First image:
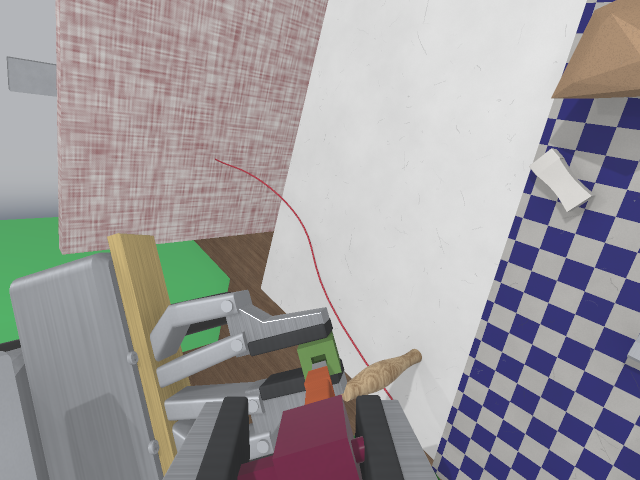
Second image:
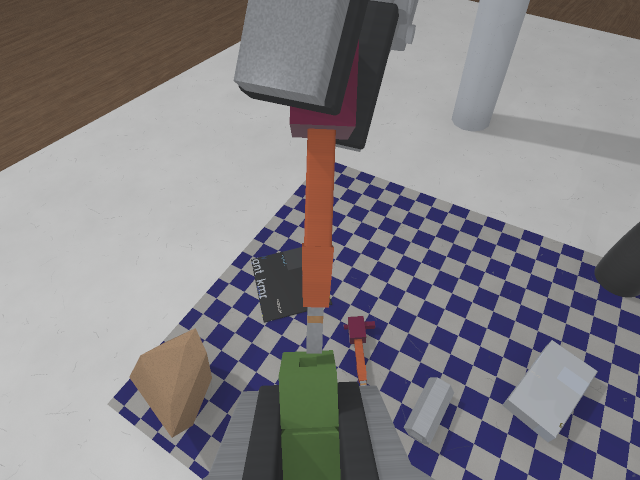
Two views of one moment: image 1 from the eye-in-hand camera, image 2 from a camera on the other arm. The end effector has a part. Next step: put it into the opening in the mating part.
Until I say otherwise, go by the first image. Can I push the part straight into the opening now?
Not yet. Swing the part's tail end 4° up in the image, pivoting on its tip. Move the part 1 mm up in the image. Then slide it straight in.
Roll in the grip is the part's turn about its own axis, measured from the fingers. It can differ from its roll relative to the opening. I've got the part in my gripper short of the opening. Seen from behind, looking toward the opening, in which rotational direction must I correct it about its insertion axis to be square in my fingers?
Clockwise
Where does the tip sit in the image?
(320, 366)
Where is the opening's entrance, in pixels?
(319, 360)
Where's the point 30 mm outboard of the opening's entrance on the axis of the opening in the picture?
(316, 386)
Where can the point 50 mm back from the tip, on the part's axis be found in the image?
(319, 439)
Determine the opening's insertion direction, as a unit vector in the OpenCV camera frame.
[0.02, 0.07, 1.00]
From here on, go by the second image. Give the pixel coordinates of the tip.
(313, 349)
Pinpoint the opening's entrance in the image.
(307, 361)
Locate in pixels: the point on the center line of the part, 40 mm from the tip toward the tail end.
(320, 157)
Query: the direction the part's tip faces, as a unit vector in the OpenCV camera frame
[-0.03, 1.00, 0.08]
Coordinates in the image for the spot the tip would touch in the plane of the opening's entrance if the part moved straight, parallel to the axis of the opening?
(314, 361)
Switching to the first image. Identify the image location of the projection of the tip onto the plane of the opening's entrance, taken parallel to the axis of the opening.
(320, 364)
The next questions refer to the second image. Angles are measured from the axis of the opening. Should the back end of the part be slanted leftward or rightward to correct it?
It should be slanted leftward.
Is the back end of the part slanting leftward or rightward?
It slants rightward.
